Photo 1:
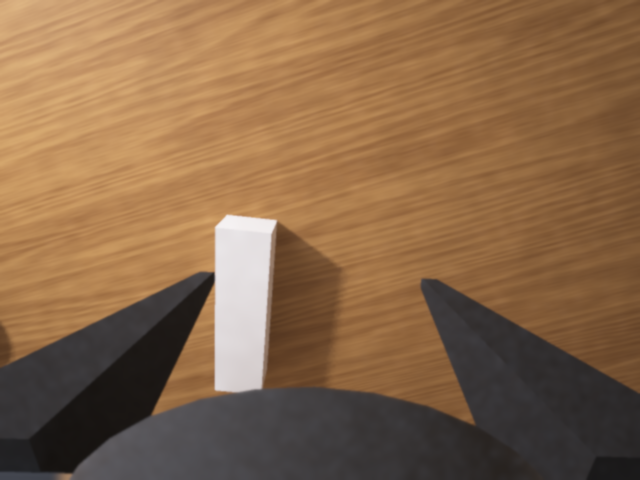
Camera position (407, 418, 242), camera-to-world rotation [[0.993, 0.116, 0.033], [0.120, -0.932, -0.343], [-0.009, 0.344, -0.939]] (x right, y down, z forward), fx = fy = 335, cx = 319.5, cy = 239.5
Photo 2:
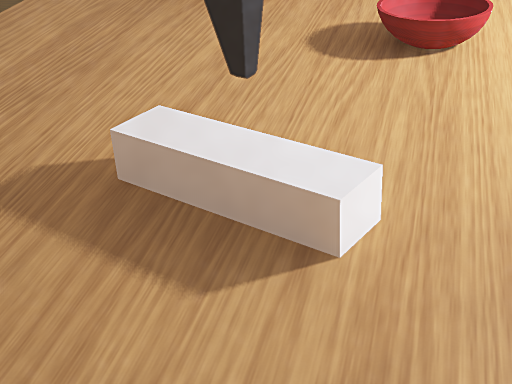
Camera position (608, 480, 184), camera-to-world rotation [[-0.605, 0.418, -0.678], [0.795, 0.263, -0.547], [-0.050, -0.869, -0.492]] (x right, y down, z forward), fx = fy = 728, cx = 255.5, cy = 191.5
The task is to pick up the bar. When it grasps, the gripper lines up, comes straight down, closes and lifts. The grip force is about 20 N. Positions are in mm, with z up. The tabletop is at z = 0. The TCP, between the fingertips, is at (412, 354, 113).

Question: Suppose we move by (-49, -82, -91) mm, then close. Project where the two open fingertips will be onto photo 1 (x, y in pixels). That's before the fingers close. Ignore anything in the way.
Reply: (185, 312) and (301, 315)

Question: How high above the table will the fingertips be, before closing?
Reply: 22 mm

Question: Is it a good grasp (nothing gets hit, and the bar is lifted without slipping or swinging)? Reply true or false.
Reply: true
